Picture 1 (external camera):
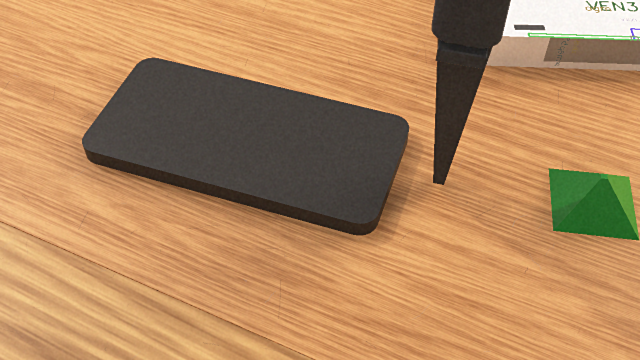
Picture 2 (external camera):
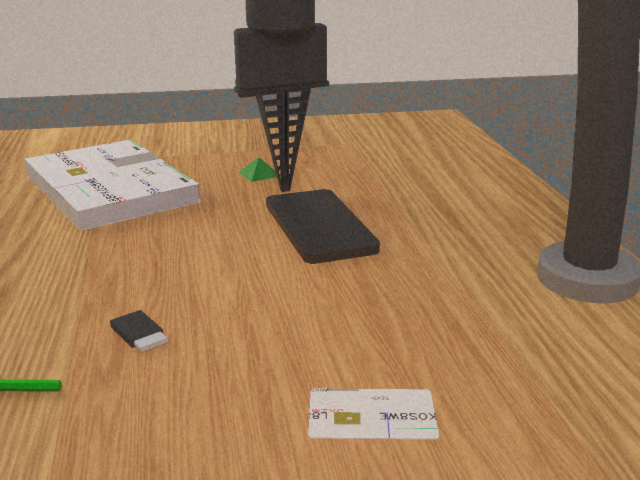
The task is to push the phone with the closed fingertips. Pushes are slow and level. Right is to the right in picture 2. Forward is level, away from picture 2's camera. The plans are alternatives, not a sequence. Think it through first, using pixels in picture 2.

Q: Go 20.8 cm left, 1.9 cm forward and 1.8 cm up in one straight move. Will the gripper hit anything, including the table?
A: Path of the gripper's tip: (285, 190) to (112, 172)
Height above the table: 0.4 cm to 2.2 cm
After 11.4 cm, a finger hits the book at (185, 175).
Answer: Yes.

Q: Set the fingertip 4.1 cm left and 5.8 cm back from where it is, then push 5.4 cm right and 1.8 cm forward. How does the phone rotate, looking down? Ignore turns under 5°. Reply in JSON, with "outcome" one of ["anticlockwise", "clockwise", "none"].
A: Center of mass: (319, 222)
Path: (246, 209) to (295, 203)
Looking along the push, its line passes 6.3 cm left of the center of mass.
Pushing on the left turns it clockwise.
Answer: {"outcome": "clockwise"}

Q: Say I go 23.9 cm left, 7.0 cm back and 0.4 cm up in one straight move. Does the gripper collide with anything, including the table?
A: Path of the gripper's tip: (285, 190) to (65, 211)
Height above the table: 0.4 cm to 0.8 cm
After 9.3 cm, a finger hits the book at (197, 184).
Answer: Yes.
